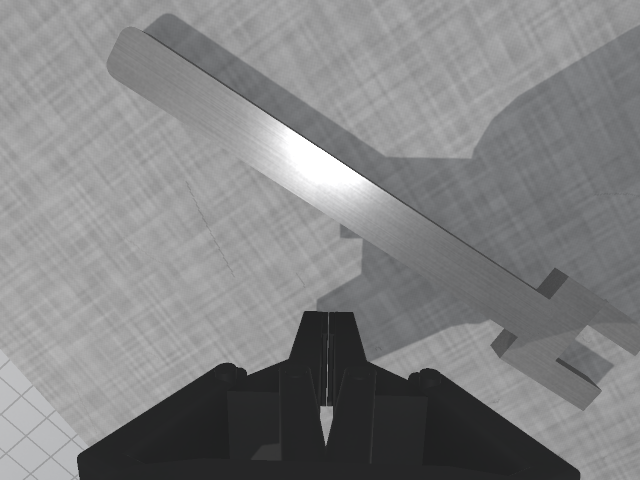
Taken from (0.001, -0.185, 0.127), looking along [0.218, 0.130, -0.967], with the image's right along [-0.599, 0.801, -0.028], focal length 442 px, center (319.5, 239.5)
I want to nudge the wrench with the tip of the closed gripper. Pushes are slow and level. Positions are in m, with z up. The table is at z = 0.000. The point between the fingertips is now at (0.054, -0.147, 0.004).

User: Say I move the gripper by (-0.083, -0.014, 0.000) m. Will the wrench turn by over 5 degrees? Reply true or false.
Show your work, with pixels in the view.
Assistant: The push goes from (327, 345) to (477, 85).
In the view, it goes mostly up.
The center of mass is at (406, 234).
The push's line passes left of the center of mass.
Pushing up, left of the center of mass, turns it clockwise.
Answer: true

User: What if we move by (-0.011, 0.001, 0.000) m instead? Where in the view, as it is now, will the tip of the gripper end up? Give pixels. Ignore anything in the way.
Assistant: (351, 321)

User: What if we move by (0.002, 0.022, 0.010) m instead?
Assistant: (382, 409)
